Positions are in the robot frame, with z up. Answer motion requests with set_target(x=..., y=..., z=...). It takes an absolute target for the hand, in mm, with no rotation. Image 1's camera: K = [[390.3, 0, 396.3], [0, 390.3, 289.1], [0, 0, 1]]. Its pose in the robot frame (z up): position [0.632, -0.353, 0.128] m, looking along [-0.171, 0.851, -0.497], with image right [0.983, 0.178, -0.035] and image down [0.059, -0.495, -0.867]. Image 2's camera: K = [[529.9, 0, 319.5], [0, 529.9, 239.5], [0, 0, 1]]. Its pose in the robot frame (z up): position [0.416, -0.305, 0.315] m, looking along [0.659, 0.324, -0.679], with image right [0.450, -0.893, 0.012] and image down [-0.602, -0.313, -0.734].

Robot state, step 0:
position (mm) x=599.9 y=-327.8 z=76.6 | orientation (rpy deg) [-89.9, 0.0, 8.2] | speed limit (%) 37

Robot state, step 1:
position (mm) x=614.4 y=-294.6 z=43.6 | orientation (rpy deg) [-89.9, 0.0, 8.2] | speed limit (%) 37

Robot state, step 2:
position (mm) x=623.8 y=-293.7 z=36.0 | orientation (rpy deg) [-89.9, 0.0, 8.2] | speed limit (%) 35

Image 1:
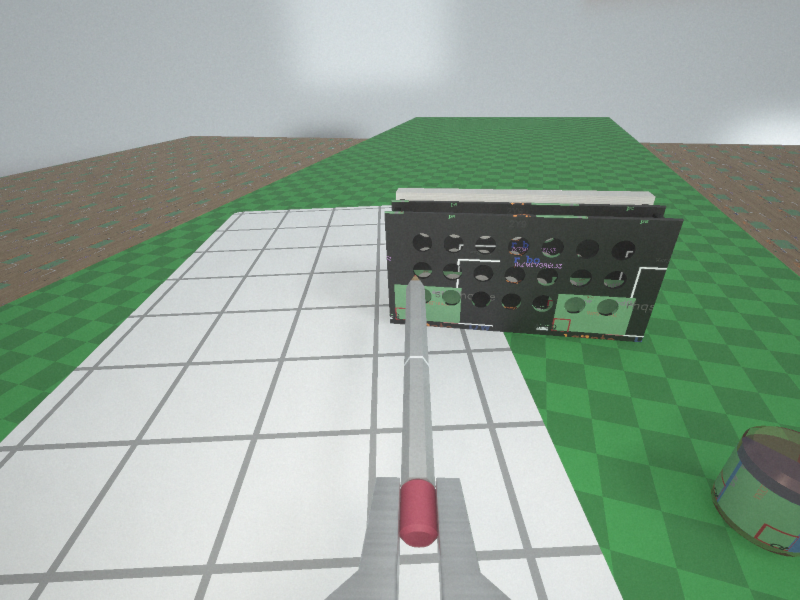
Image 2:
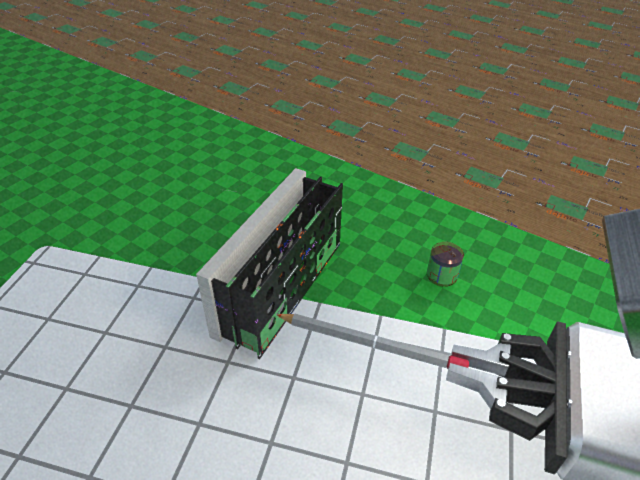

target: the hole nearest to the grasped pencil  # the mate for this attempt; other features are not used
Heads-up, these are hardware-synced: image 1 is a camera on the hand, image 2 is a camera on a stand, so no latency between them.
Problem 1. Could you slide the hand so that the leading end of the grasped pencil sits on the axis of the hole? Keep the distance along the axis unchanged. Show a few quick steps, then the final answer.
Now at x=623.8 y=-293.7 z=36.0
Move by x=2.8 y=0.0 z=-0.1
x: 623.8 + 2.8 = 626.6
y: -293.7 + 0.0 = -293.7
z: 36.0 - 0.1 = 35.9
Answer: set_target(x=626.6, y=-293.7, z=35.9)
